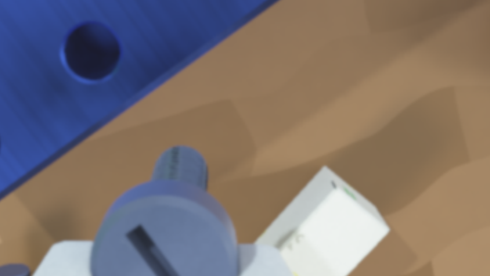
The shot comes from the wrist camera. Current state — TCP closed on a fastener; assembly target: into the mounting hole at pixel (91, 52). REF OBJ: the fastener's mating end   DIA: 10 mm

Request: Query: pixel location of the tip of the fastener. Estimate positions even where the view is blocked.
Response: (181, 170)
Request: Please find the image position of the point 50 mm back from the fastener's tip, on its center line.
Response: (163, 265)
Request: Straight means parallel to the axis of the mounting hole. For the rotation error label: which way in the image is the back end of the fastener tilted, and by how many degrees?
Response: Left, 3°
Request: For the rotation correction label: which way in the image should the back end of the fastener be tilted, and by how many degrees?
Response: Right, 3°
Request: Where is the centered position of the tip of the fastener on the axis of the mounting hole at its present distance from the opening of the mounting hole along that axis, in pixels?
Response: (82, 70)
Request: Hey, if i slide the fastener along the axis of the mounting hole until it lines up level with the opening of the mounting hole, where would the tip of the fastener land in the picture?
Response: (180, 144)
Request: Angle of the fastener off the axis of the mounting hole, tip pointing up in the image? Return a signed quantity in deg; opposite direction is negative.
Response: -3
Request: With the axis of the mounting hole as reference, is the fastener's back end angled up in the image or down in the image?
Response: Up
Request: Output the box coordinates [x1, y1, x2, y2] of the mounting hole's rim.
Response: [63, 24, 119, 80]
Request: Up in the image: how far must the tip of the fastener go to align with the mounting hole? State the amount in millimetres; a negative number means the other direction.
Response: 18.4
